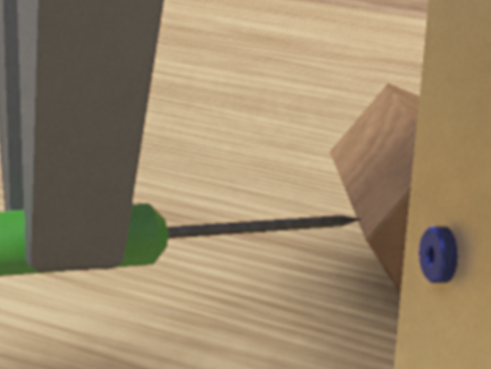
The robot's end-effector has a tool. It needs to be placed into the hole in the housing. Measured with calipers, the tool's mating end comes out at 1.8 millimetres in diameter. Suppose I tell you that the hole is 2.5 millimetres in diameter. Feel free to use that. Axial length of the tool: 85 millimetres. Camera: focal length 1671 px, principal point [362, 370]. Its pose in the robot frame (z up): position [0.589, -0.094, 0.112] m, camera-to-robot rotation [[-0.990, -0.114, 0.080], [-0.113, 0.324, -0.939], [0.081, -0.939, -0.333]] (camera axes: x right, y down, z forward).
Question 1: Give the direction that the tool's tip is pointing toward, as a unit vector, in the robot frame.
[-0.87, -0.49, 0.04]
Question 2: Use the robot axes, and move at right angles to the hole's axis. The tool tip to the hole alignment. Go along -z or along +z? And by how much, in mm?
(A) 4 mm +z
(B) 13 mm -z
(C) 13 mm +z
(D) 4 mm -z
D
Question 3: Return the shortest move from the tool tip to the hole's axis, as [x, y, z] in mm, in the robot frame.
[-3.4, 5.8, -3.8]
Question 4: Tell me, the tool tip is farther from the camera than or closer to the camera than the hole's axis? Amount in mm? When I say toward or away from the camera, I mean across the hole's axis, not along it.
Farther, 5 mm
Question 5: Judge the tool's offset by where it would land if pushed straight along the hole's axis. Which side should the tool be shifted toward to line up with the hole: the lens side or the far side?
the lens side
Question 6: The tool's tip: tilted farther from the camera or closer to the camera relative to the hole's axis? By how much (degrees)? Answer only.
Closer, 1 degree
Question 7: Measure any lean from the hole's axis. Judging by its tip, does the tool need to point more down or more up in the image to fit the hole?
down
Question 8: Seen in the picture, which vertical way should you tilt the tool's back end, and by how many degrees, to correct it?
Up, 2°
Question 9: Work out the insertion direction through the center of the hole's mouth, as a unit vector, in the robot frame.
[-0.86, -0.50, 0.00]
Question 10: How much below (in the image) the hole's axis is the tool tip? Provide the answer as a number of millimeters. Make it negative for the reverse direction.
-6
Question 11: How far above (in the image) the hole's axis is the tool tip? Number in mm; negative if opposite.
6
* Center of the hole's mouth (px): [429, 255]
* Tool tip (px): [359, 219]
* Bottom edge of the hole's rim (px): [430, 263]
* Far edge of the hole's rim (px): [426, 255]
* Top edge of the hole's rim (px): [429, 246]
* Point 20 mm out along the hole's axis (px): [302, 260]
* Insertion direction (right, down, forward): [0.91, -0.06, 0.40]
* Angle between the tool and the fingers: 92 degrees
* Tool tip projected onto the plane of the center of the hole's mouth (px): [412, 217]
